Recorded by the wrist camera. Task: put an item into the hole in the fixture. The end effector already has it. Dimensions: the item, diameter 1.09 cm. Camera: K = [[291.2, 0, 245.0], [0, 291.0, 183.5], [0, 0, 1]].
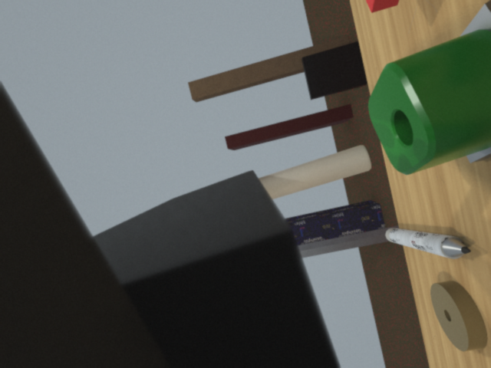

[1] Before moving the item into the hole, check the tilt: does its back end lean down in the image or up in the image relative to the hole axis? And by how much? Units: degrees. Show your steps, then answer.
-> Tip at (366, 157)
30 mm back along its center line: (295, 179)
If it were straight, that would be at (296, 181)
The difference has a component of 1.9 px up in the image
At about 2.37 px/mm, that's 1.9 / 2.37 = 0.8 mm
Its back end leans asin(0.8 / 30) = 2° that way, so its tip points down in the image
Answer: Up, 2 deg
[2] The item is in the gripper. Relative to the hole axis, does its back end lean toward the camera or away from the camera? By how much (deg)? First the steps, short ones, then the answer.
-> If it were straight, the item would be seen about 73° from end-on
It's seen about 81° from end-on
Its back end leans 81 - 73 = 8° away from the camera, so its tip points toward the camera
Answer: Away, 8 deg
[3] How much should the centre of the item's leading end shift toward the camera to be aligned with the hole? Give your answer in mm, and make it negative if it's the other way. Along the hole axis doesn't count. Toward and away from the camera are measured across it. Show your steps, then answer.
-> Tip at (366, 157), hole at (401, 128)
Gap along the axis ≈ 16.1 mm
Pushed straight in, it lands at (406, 143)
Its miss has a component of 0.1 px away from the camera
Scale that way ≈ 1.15 px/mm
Offset = 0.1 / 1.15 = 0.1 mm
Answer: 0.1
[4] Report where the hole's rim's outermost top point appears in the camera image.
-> (395, 111)
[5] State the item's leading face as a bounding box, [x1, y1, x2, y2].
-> [362, 145, 371, 168]
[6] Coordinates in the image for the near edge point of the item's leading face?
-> (369, 156)
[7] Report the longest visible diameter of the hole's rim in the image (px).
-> 37 px
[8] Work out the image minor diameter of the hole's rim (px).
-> 17 px
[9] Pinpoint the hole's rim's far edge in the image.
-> (394, 131)
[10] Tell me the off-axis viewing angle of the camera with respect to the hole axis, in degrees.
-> 67 deg
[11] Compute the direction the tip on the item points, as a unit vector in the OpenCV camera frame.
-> [0.93, -0.30, -0.24]
